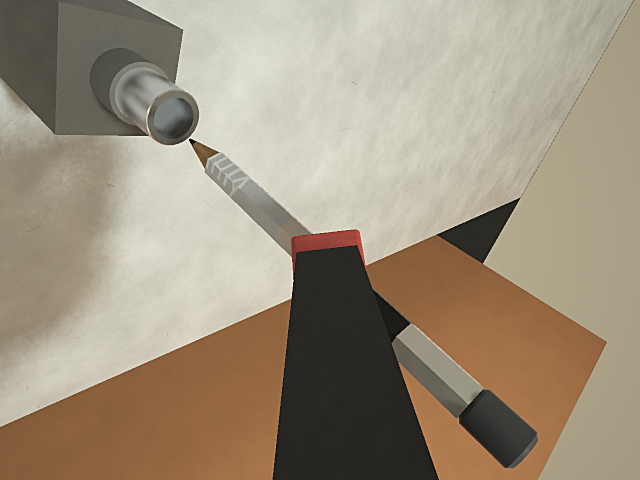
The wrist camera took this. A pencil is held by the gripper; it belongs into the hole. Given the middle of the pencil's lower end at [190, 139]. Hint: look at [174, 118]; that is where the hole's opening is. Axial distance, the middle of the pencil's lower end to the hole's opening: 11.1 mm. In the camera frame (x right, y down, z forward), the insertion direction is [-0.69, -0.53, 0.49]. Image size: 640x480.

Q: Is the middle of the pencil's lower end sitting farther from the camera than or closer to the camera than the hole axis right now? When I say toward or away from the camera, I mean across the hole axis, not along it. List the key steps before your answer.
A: Leading end at [190, 139], hole at [174, 118]
Gap along the axis ≈ 11.1 mm
Pushed straight in, it lands at [173, 127]
Its miss has a component of 4.6 px farther from the camera
Scale that way ≈ 2.39 px/mm
Offset = 4.6 / 2.39 = 1.9 mm
=> farther
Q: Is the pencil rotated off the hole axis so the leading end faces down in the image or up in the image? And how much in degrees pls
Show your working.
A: Leading end at [190, 139]
50 mm back along its center line: [274, 219]
If it were straight, that would be at [281, 208]
The difference has a component of 12.5 px down in the image
At about 3.35 px/mm, that's 12.5 / 3.35 = 3.7 mm
Its tail end leans asin(3.7 / 50) = 4° that way, so its leading end points up in the image
=> up, 4°
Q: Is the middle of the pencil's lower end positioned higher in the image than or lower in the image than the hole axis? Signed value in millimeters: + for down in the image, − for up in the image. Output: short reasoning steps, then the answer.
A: Leading end at [190, 139], hole at [174, 118]
Gap along the axis ≈ 11.1 mm
Pushed straight in, it lands at [173, 127]
Its miss has a component of 7.3 px down in the image
Scale that way ≈ 2.73 px/mm
Offset = 7.3 / 2.73 = 2.7 mm
=> +2.7
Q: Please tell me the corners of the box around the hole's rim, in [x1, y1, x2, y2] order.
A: [153, 97, 193, 139]
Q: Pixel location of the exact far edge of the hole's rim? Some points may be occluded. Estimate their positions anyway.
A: [188, 129]
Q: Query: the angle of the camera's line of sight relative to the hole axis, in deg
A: 37°
